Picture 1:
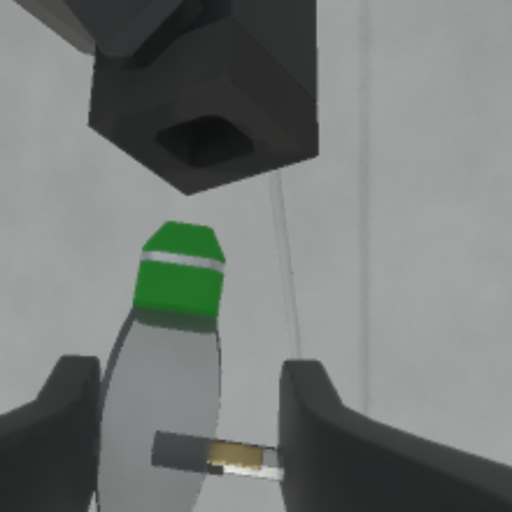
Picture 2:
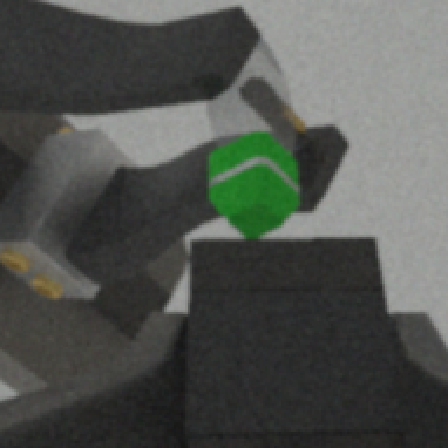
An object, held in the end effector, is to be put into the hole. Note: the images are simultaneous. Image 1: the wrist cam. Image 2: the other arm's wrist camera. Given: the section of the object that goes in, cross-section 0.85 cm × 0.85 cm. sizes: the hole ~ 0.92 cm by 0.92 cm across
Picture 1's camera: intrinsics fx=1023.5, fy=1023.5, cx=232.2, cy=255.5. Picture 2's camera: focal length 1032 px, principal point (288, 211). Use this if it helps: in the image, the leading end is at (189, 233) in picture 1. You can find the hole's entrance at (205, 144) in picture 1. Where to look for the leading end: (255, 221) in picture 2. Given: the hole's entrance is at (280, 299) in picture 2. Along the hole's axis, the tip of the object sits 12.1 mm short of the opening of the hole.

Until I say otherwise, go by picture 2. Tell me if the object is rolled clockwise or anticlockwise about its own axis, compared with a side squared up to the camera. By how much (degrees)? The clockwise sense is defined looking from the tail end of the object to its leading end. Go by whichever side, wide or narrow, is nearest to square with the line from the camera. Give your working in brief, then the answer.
Across its leading end, its midline runs from (236, 230) to (273, 213)
Square to the camera, that would run from (232, 222) to (277, 221)
So it's rolled about 33° clockwise
So: Clockwise, 33°

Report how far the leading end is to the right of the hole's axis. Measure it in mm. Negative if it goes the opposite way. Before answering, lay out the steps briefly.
Leading end at (255, 221), hole at (280, 299)
Gap along the axis ≈ 12.1 mm
Pushed straight in, it lands at (258, 299)
Its miss has a component of 21.6 px to the left
Scale that way ≈ 9.46 px/mm
Offset = 21.6 / 9.46 = 2.3 mm
So: -2.3

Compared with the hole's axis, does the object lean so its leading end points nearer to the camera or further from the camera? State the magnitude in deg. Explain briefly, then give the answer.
Leading end at (255, 221)
20 mm back along its center line: (250, 100)
If it were straight, that would be at (250, 117)
The difference has a component of 17.1 px nearer to the camera
At about 6.34 px/mm, that's 17.1 / 6.34 = 2.7 mm
Its tail end leans asin(2.7 / 20) = 8° that way, so its leading end points further from the camera
So: Further, 8°

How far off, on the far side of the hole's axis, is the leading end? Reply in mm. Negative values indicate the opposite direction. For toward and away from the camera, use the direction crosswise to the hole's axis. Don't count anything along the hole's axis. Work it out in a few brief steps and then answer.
Picture 2: leading end at (255, 221), hole at (280, 299)
Picture 1: leading end at (189, 233), hole at (205, 144)
Let g be the gap along the axis, d the offset away from picture 2's camera, and s the offset to the right in picture 2
s ≈ -2.3 mm
In picture 2 it looks 8.9 mm out along the axis: 0.73 g - 0.68 d - 0.01 s = 8.9
In picture 1 it looks -1.3 mm across the axis (right is positive): 0.85 d + 0.53 s = -1.3
Solving: g = 12.1 mm, d = -0.1 mm
So: -0.1

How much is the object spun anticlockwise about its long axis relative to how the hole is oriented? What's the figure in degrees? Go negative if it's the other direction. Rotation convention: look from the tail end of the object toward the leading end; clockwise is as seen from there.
-36

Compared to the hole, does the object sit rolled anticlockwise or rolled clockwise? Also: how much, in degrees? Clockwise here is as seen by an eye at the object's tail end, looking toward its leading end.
Clockwise, 36°
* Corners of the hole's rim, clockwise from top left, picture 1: (147, 136), (216, 112), (262, 151), (195, 172)
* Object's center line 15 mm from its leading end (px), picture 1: (166, 370)
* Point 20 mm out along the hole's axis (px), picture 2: (272, 177)
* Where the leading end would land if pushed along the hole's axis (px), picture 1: (193, 134)
